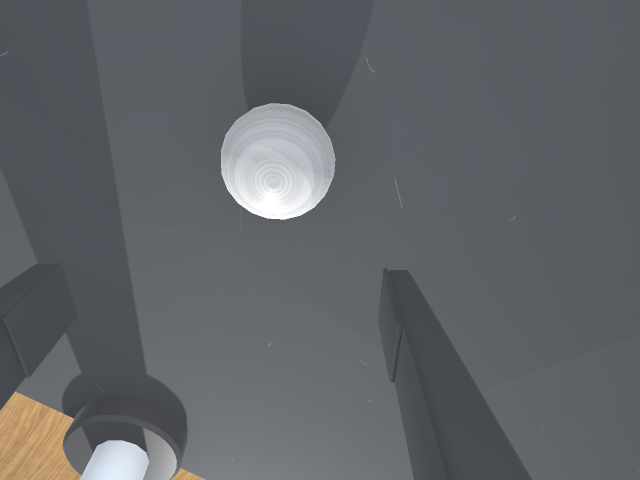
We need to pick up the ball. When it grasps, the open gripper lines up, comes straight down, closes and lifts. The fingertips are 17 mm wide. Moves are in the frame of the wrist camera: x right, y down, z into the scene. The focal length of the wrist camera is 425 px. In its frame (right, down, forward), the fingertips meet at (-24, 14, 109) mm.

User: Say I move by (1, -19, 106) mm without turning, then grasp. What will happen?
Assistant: It slips out as the fingers close.

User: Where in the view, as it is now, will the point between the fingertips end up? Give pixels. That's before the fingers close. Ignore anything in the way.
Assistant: (275, 229)

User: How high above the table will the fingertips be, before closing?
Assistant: 38 mm

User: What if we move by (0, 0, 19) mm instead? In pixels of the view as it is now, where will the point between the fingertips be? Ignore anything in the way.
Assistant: (239, 285)

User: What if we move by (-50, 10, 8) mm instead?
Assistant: (52, 327)

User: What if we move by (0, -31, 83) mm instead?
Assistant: (266, 201)

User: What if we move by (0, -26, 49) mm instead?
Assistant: (255, 206)
